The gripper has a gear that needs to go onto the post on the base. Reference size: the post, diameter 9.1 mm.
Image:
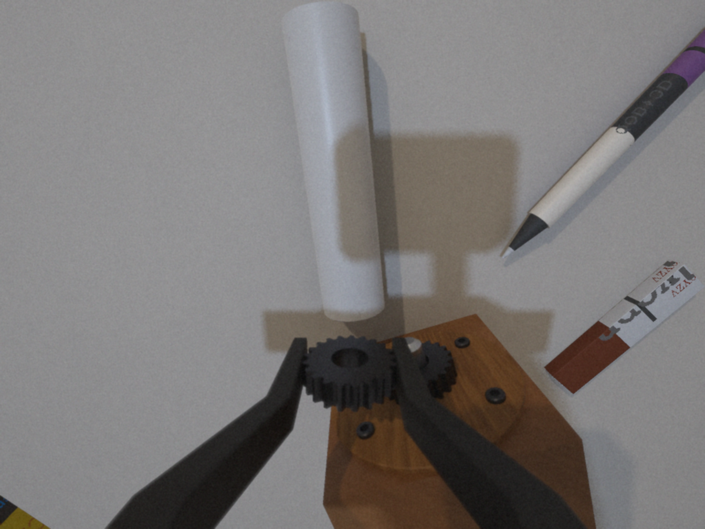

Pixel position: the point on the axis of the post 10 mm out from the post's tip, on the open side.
(399, 316)
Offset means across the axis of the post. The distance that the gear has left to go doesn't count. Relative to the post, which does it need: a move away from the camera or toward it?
away
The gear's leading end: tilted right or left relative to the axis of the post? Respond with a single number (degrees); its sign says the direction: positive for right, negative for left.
-18
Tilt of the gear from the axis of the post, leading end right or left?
Left
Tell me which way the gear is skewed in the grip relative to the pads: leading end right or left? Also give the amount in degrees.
0°
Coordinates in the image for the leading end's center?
(349, 380)
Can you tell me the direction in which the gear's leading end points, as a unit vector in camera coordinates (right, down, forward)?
[0.00, 0.96, 0.27]
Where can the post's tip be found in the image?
(407, 341)
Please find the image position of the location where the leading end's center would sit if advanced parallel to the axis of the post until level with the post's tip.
(354, 392)
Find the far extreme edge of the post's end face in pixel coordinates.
(405, 337)
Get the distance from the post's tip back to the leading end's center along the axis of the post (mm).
4 mm
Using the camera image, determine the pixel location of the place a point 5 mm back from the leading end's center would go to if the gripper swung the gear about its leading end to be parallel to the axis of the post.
(344, 366)
